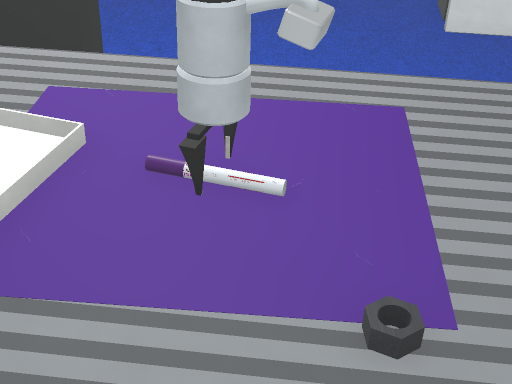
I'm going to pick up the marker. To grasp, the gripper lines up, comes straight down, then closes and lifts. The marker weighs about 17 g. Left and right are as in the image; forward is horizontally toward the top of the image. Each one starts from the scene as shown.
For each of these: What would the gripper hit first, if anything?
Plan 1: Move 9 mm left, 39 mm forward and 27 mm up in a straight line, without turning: Nothing
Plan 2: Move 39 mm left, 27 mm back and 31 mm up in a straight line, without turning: Nothing
